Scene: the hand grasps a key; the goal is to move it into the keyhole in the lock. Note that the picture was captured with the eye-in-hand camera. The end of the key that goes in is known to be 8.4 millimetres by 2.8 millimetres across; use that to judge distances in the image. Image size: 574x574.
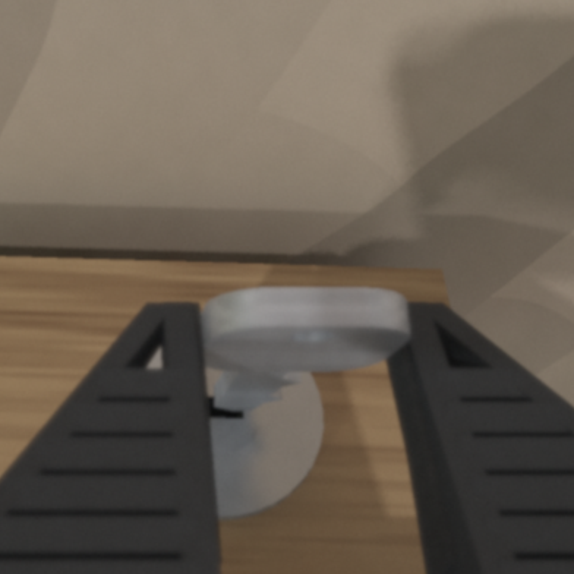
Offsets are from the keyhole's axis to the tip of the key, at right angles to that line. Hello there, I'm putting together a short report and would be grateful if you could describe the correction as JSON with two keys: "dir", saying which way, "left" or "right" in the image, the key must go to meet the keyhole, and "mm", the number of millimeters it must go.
{"dir": "left", "mm": 3.8}
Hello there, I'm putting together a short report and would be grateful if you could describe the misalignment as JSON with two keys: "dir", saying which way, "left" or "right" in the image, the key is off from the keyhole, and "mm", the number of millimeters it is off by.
{"dir": "right", "mm": 3.8}
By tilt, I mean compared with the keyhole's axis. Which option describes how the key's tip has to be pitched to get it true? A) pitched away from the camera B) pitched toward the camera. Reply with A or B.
B
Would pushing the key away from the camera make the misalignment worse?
Yes
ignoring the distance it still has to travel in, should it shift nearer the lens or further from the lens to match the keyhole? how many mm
nearer the lens, 2.0 mm
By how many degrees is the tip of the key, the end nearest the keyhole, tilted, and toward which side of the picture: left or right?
5° to the left
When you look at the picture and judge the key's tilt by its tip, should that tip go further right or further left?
The tip should go further right.
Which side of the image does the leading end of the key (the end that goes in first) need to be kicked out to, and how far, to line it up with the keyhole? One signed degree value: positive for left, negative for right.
-5°
